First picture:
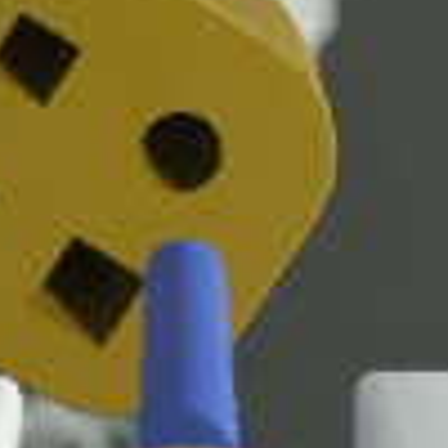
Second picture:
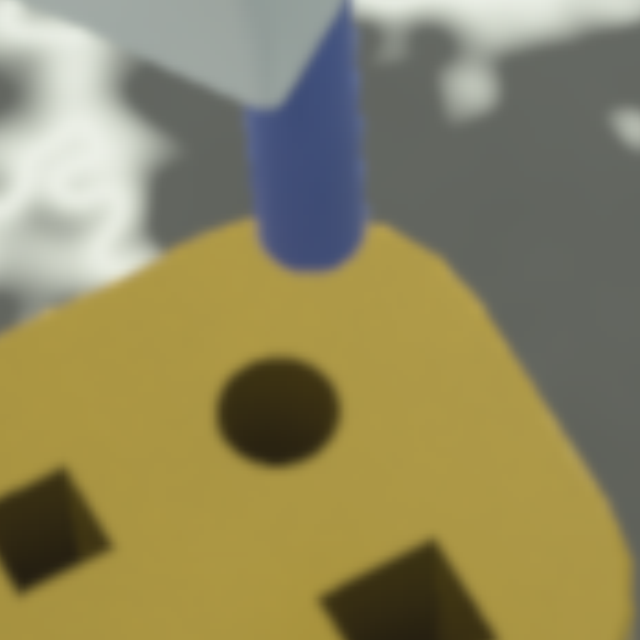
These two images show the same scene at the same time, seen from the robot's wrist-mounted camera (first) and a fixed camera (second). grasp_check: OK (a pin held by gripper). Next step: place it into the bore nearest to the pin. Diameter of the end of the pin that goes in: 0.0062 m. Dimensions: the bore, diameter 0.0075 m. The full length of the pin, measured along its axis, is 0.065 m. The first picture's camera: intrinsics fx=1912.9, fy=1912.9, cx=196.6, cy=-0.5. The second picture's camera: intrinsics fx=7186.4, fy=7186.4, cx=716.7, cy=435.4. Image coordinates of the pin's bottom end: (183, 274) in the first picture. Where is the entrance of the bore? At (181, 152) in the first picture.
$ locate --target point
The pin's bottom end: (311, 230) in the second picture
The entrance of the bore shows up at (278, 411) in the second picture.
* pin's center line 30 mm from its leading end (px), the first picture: (186, 428)
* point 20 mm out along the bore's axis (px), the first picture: (182, 216)
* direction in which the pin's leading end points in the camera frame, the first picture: [-0.01, -0.18, 0.98]
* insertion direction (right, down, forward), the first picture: [-0.01, -0.18, 0.98]
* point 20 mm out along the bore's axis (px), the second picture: (263, 247)
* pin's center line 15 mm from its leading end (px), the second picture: (301, 95)
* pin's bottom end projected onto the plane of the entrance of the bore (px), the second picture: (327, 434)
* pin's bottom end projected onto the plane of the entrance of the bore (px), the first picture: (181, 187)
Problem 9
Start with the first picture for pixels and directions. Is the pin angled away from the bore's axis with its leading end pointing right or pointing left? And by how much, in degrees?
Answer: 0.0°
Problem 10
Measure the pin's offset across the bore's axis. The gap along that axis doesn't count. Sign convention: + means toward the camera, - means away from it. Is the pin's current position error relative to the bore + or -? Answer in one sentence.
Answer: The error is -.
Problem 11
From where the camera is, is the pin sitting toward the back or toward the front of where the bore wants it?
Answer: back
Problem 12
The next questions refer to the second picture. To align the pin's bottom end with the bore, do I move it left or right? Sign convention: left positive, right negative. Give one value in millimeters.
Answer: 2.8
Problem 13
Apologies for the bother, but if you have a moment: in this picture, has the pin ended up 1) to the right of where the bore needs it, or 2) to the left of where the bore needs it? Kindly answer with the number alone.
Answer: 1
